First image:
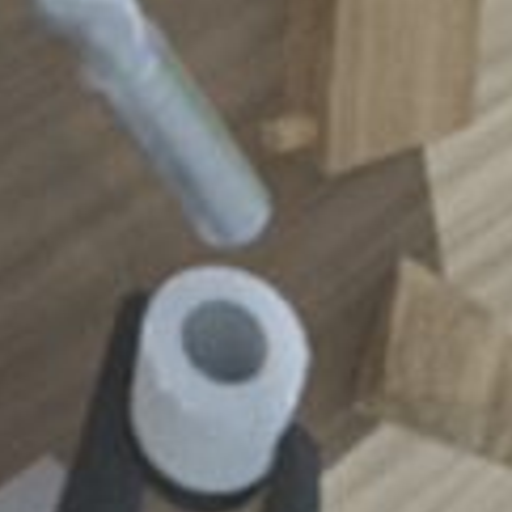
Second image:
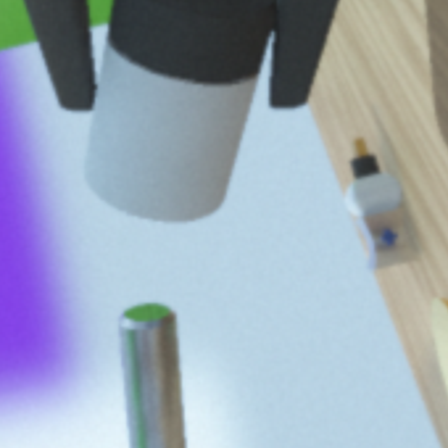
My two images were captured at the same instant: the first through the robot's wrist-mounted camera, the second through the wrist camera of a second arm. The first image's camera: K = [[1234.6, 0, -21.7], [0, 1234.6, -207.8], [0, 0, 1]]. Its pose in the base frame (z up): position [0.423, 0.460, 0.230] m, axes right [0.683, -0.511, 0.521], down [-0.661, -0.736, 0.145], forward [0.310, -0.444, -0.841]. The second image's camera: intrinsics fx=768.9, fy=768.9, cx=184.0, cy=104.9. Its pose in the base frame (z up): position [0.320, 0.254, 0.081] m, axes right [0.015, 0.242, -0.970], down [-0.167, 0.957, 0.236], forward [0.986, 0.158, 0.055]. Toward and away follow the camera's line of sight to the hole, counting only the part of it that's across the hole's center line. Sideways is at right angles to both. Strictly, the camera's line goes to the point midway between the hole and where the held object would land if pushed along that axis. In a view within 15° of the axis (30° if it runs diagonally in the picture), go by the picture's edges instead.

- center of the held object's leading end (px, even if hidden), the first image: [232, 211]
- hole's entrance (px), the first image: [224, 341]
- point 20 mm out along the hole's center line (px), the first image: [240, 277]
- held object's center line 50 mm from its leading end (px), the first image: [97, 23]
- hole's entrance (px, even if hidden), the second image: [155, 179]
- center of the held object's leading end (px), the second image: [146, 311]
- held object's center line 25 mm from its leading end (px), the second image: [156, 430]
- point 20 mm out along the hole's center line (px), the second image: [135, 266]
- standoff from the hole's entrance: 31.7 mm
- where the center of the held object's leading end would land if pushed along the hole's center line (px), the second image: [179, 180]
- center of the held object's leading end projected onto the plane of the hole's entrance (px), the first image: [208, 317]
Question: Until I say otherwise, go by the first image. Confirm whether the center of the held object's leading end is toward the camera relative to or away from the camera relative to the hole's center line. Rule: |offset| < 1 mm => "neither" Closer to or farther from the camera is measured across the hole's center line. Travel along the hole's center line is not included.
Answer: away
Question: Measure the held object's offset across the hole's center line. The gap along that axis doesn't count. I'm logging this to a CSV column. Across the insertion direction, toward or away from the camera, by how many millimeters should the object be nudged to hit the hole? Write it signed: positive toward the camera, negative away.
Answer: 3.0
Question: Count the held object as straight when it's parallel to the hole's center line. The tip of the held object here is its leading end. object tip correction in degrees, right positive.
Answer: -24
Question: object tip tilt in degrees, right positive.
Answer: 24
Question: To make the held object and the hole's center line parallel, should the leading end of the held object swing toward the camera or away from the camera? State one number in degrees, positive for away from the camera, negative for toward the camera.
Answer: -11
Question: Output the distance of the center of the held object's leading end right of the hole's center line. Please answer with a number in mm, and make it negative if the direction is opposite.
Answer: -3.3
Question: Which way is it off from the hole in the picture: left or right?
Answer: Left
